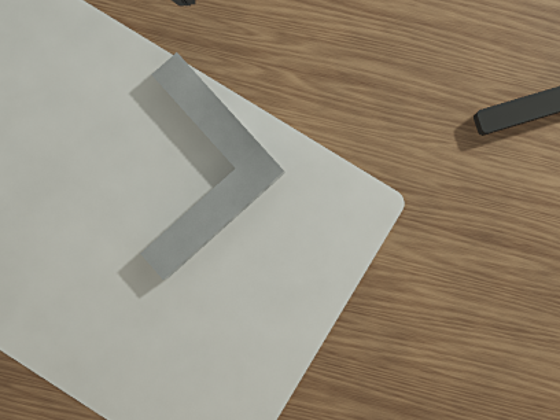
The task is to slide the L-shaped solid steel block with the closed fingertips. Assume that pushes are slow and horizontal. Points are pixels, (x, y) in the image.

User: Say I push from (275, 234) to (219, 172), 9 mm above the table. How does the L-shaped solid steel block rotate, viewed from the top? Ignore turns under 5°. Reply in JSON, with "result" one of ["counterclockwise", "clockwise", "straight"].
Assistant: {"result": "straight"}
